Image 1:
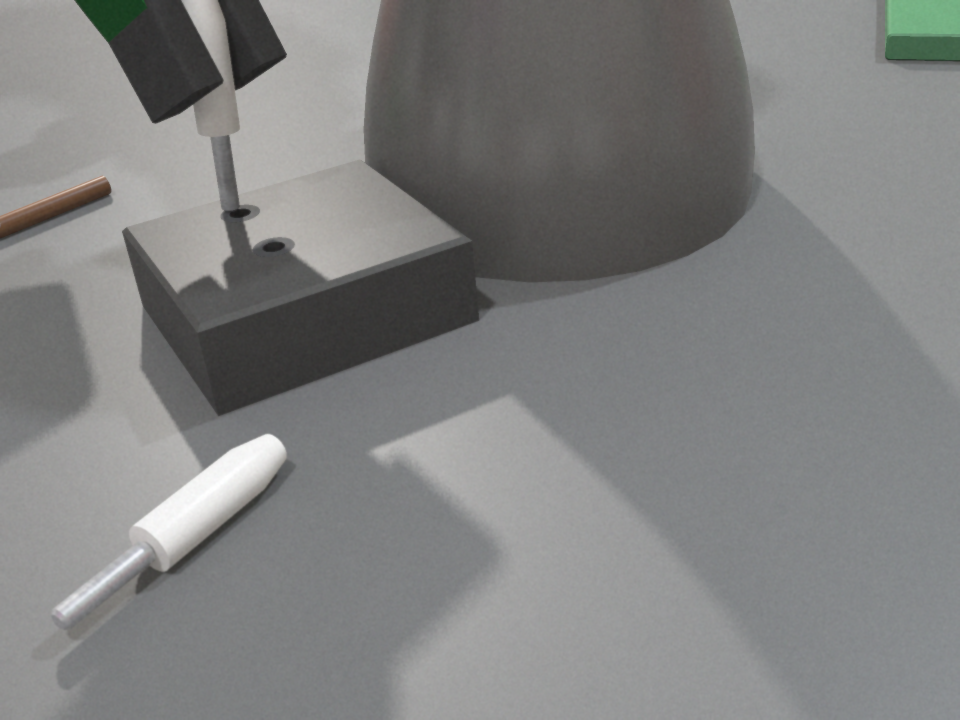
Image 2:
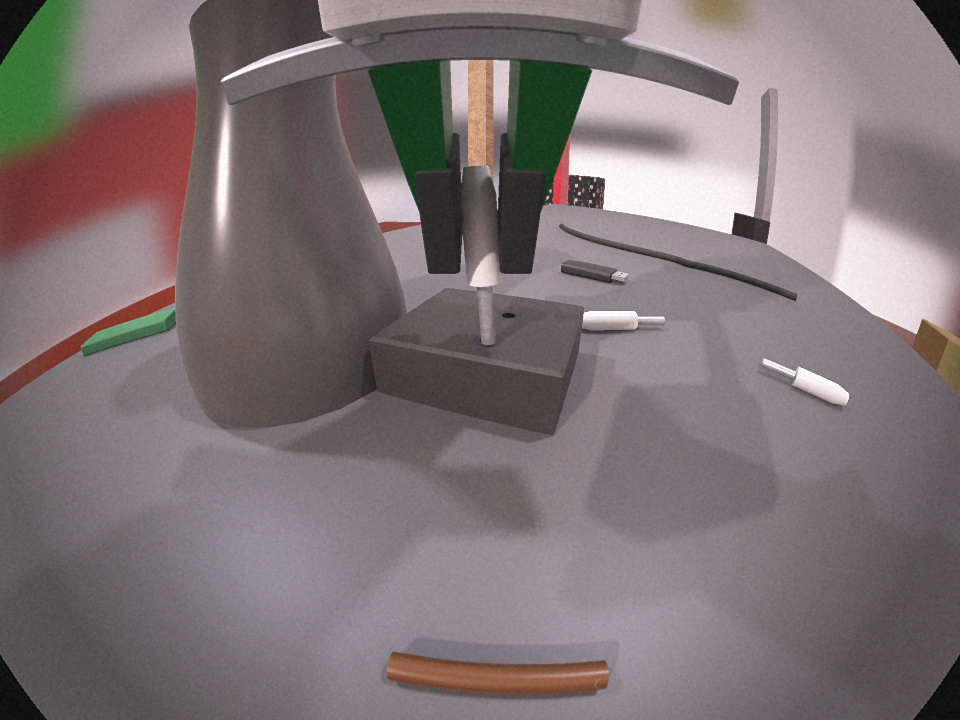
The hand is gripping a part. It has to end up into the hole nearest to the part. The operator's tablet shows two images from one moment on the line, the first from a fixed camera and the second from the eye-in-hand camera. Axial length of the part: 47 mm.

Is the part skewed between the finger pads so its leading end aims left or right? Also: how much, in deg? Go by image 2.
right, 4 degrees

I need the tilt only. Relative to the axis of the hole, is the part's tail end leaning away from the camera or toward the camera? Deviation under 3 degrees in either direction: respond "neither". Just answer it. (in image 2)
neither

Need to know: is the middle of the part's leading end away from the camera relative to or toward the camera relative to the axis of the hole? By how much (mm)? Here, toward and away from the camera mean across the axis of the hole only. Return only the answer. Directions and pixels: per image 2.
toward, 2.9 mm

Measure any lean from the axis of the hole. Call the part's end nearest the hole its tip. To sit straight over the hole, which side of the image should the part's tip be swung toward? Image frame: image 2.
Left

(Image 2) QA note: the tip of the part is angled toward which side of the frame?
Right

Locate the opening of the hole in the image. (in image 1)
[240, 213]

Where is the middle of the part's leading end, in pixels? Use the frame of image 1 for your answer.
[231, 209]

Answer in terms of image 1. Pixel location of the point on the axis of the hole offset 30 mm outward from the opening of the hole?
[211, 79]

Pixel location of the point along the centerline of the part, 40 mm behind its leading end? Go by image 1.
[202, 23]

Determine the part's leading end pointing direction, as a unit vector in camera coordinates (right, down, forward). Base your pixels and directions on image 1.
[0.03, 0.87, 0.50]

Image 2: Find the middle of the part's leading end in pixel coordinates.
[488, 343]

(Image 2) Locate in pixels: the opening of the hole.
[488, 340]

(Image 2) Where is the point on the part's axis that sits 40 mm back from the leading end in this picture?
[477, 196]

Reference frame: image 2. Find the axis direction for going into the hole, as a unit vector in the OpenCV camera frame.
[0.00, 0.87, 0.49]

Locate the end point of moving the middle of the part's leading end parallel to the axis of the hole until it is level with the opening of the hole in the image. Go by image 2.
[488, 344]

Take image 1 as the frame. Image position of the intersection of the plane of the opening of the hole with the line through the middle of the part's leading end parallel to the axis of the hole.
[231, 210]

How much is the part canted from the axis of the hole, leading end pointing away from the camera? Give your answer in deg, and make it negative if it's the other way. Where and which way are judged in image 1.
-2

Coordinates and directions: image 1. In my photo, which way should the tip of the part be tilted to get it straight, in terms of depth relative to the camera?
Away from the camera

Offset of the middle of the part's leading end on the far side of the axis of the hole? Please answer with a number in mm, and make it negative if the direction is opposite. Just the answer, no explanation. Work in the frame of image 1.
2.3
